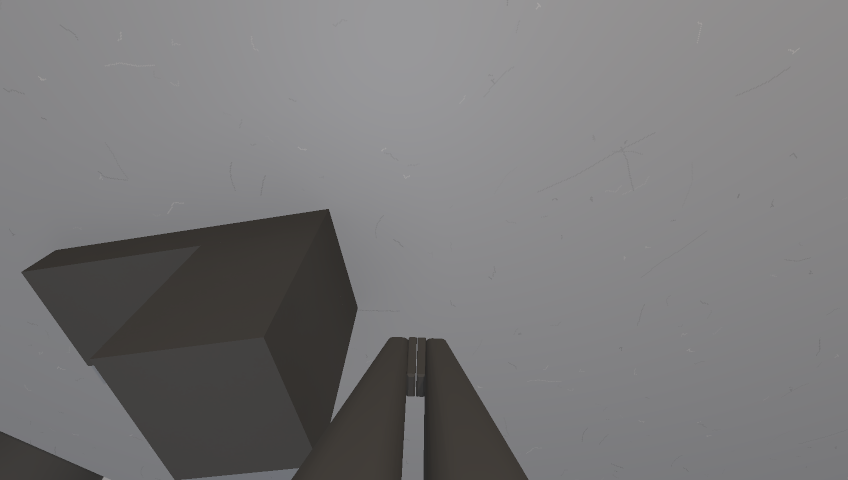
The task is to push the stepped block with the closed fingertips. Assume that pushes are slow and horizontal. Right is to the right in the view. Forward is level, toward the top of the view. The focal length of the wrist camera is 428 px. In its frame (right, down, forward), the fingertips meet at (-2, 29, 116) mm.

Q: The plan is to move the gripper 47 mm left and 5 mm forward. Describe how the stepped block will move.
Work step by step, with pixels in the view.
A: The push goes from (417, 347) to (242, 332).
In the view, it goes mostly left.
The center of mass is at (228, 317). Projected to the push's height, it's at (192, 372).
The push's line passes above the center of mass.
Pushing left, above the center of mass, turns it counterclockwise.
Answer: It slides, and turns counterclockwise by about 10° (seen from above).

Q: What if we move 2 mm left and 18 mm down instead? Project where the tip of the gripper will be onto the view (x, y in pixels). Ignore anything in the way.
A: (411, 306)

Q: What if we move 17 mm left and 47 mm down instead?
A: (375, 258)

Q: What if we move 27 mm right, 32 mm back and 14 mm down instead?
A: (499, 390)
